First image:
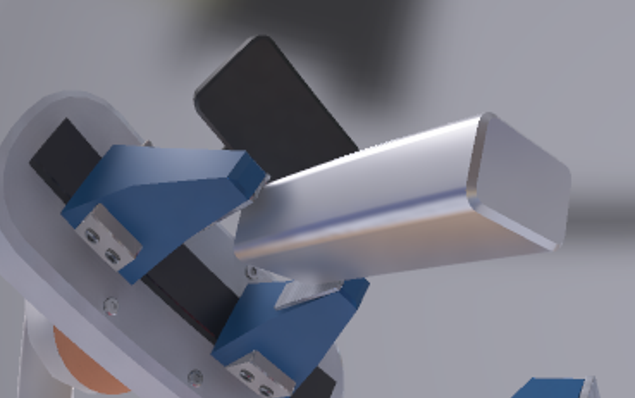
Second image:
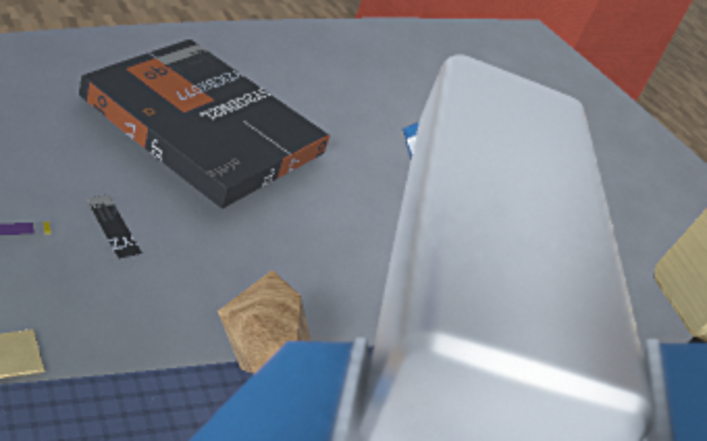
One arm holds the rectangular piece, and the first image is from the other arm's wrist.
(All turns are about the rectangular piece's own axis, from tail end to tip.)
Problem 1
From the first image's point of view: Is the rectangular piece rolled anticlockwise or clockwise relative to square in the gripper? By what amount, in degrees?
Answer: anticlockwise, 24°

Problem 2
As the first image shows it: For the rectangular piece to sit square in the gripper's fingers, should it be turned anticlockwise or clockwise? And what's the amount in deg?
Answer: clockwise, 24°

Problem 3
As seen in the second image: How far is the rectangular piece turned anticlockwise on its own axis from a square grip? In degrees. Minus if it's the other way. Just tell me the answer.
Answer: -24
